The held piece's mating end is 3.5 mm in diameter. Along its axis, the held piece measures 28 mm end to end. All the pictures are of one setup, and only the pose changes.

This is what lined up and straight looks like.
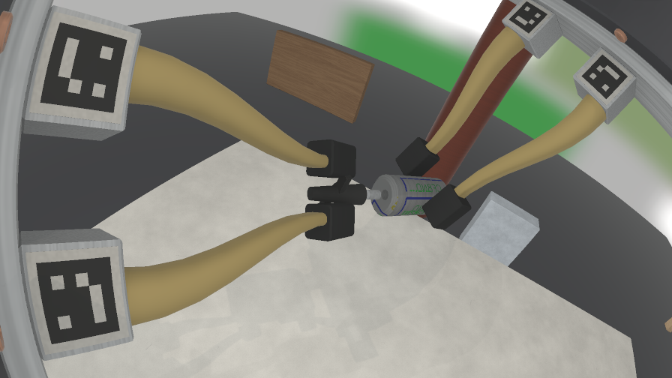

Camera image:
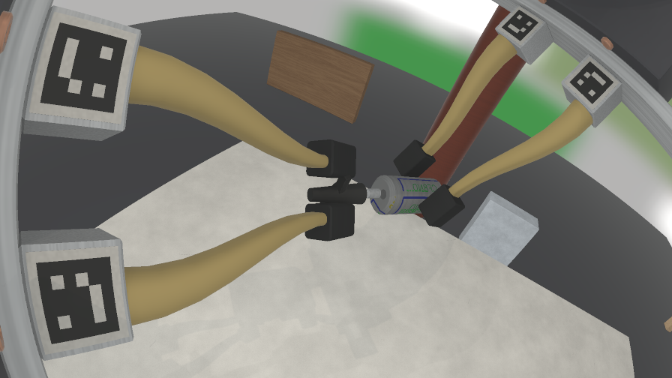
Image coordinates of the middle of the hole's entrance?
[383, 194]

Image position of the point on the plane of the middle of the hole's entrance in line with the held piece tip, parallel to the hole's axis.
[393, 193]

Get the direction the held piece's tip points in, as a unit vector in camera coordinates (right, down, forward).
[0.85, -0.01, 0.53]

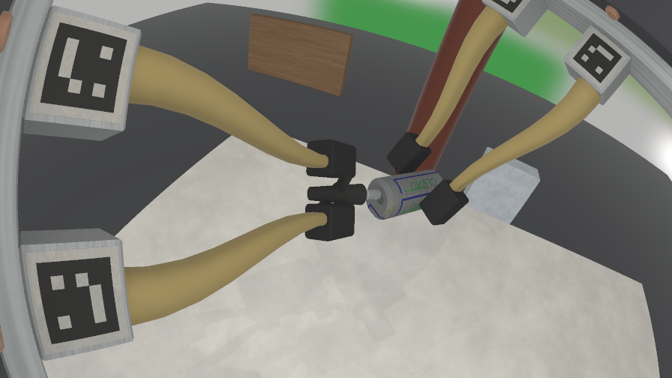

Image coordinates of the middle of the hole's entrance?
[380, 199]

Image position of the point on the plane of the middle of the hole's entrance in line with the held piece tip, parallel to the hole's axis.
[379, 194]

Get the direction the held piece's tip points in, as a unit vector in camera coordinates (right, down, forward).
[0.84, 0.02, 0.54]

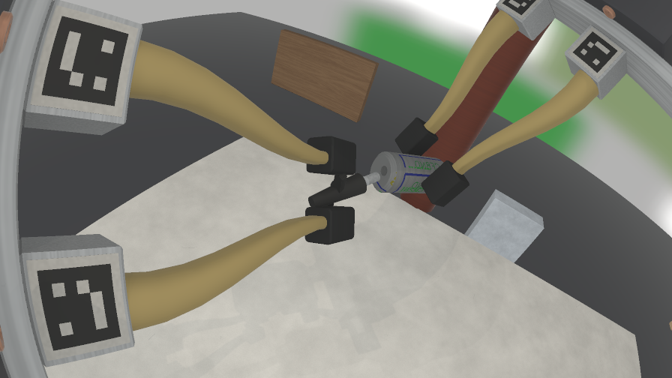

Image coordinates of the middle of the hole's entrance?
[384, 170]

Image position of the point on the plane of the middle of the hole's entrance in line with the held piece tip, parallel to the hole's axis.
[388, 176]

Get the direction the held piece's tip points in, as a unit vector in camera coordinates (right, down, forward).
[0.81, -0.33, 0.49]

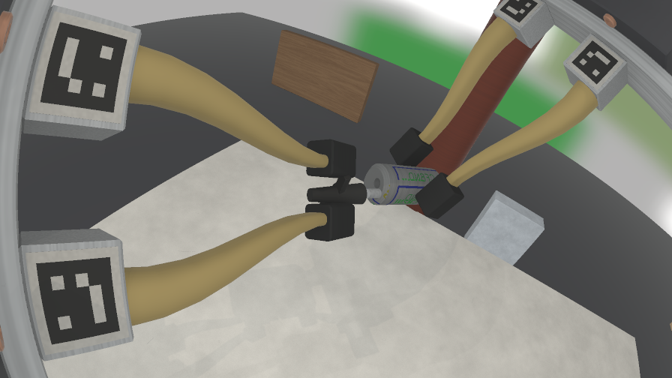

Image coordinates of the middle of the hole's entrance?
[377, 183]

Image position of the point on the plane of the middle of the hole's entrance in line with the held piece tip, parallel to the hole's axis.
[381, 193]

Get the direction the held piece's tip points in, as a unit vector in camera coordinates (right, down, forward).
[0.85, -0.01, 0.52]

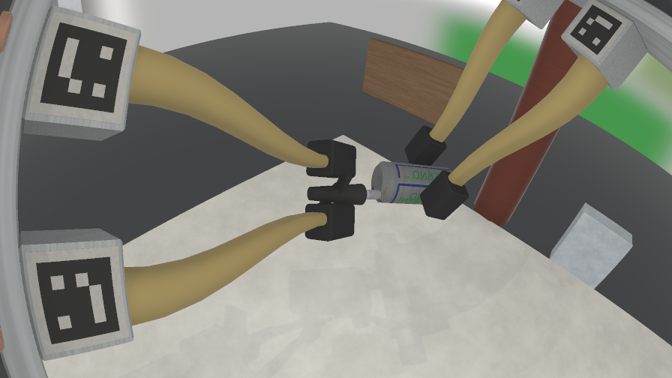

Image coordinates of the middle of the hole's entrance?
[378, 180]

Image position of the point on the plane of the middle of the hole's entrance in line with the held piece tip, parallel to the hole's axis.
[381, 194]

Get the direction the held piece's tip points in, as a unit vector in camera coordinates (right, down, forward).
[0.84, 0.02, 0.54]
